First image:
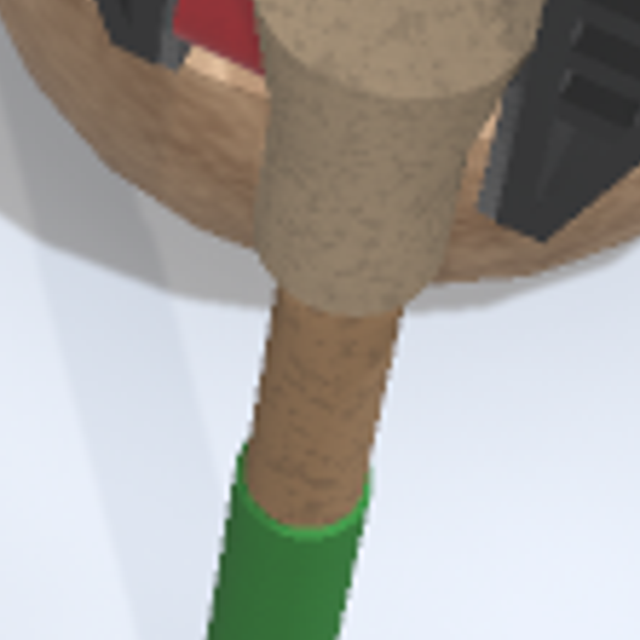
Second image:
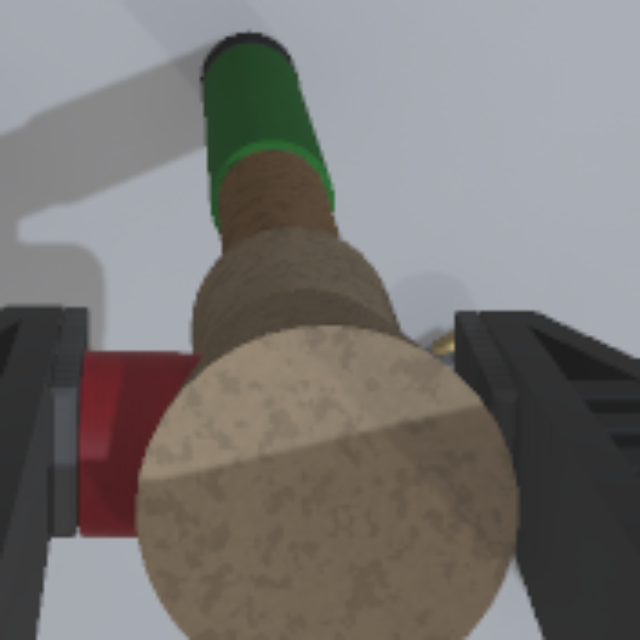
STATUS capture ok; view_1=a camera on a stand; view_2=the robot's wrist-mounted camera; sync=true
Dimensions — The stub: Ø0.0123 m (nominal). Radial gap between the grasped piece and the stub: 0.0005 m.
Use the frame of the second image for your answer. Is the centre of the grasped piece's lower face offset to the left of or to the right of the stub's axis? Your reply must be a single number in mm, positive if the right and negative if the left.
-0.4

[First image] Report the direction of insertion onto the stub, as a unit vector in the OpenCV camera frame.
[0.01, 0.58, 0.81]

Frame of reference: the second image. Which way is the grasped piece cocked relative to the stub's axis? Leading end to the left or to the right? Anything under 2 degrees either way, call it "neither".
neither

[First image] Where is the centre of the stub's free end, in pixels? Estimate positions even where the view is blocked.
(343, 278)

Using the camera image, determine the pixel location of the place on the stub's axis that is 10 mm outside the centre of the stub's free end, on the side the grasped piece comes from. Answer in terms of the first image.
(354, 224)

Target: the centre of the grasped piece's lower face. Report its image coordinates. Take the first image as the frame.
(349, 232)

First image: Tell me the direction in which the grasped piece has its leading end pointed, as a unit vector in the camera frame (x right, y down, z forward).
[0.01, 0.58, 0.81]

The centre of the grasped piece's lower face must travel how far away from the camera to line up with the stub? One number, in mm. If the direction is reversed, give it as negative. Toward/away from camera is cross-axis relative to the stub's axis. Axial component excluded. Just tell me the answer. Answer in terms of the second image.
0.2

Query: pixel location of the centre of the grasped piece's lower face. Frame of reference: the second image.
(292, 325)

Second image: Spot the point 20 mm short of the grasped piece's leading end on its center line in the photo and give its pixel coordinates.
(305, 396)

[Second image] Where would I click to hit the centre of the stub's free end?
(291, 302)

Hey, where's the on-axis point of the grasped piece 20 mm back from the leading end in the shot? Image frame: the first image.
(371, 120)

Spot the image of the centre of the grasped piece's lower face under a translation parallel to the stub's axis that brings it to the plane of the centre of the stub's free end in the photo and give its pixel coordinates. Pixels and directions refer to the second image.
(287, 300)

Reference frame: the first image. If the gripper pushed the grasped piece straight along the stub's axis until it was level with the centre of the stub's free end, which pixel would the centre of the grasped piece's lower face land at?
(340, 275)

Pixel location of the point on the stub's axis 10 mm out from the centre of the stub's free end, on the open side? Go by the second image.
(297, 333)
